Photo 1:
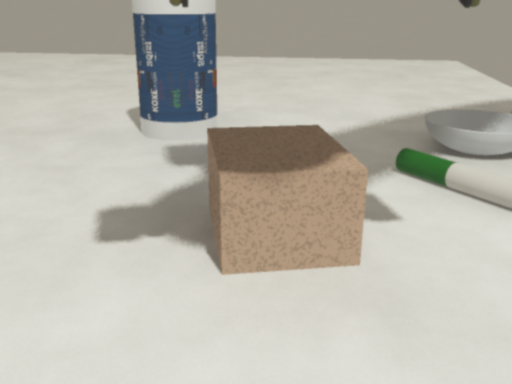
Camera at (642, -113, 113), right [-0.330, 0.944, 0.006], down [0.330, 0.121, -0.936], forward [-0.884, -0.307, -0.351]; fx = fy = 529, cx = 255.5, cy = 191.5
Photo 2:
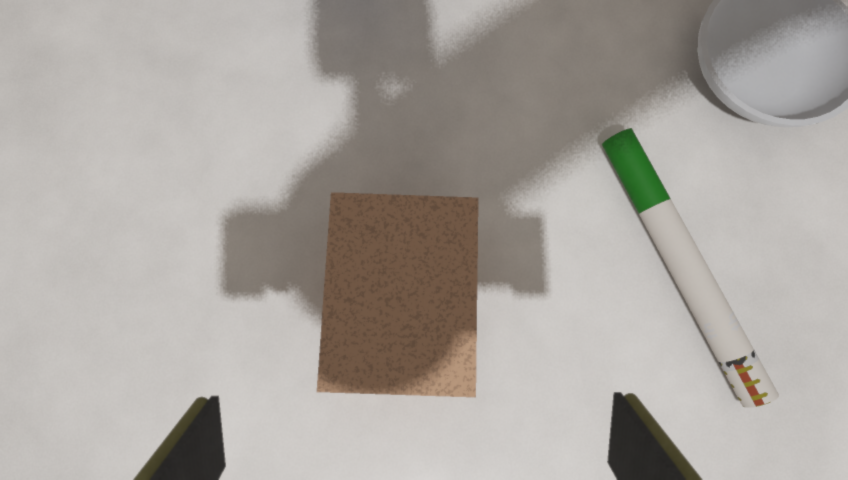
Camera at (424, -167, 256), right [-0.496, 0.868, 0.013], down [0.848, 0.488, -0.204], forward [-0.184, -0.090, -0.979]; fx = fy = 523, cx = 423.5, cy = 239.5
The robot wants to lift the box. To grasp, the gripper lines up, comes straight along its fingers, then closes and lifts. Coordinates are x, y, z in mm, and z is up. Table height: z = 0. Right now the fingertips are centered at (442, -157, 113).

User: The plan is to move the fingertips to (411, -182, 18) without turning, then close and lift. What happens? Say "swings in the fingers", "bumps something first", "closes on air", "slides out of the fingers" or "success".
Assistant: success

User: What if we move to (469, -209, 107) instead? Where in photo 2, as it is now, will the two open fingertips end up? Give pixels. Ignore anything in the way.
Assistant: (12, 419) and (385, 416)

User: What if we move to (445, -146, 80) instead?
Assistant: (282, 441) and (597, 438)
